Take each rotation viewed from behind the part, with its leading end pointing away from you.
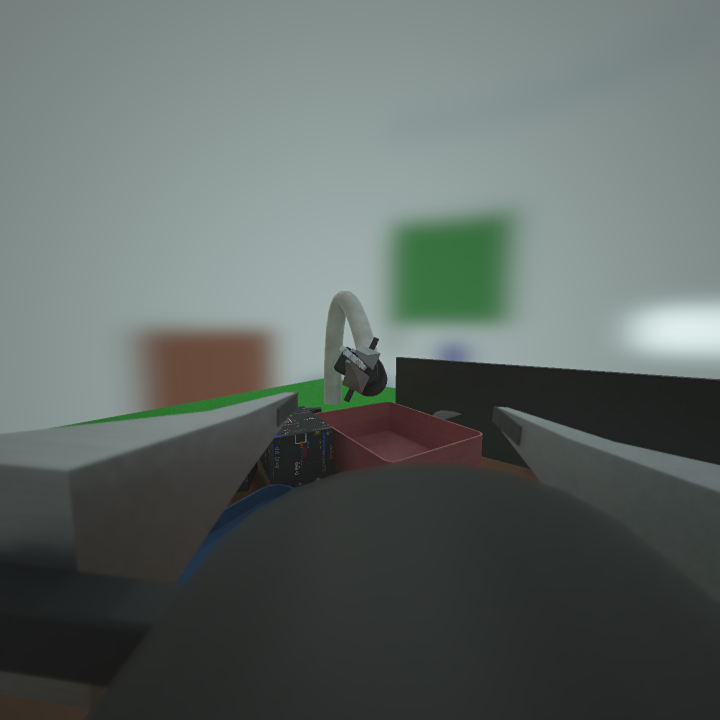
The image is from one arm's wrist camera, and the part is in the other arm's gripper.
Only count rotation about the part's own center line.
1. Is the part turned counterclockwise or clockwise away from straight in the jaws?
counterclockwise
